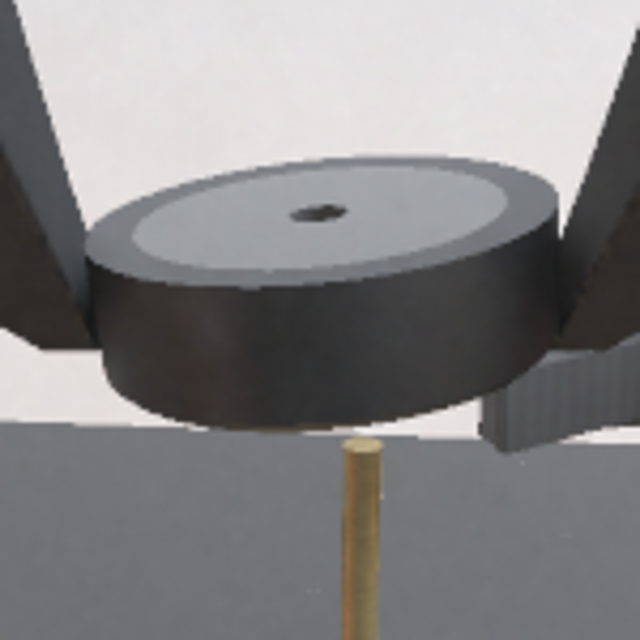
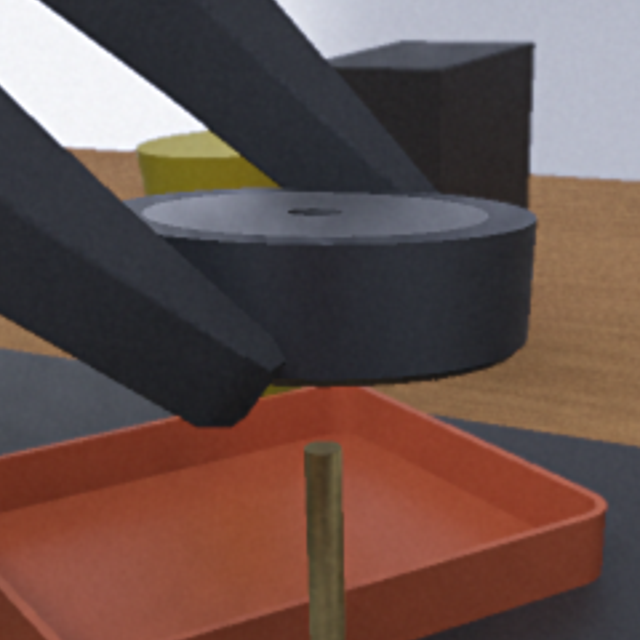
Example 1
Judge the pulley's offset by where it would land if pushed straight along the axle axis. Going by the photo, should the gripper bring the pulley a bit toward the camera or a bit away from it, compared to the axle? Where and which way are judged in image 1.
A bit away from the camera, 2.1 mm.

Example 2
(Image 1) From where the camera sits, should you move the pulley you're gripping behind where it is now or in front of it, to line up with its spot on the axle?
Behind

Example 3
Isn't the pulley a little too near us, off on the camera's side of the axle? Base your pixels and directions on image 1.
Yes

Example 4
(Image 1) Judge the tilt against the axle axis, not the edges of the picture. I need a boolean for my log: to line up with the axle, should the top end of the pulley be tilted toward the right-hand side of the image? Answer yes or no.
yes

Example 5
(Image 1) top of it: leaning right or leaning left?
left

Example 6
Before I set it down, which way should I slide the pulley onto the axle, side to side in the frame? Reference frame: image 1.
Right
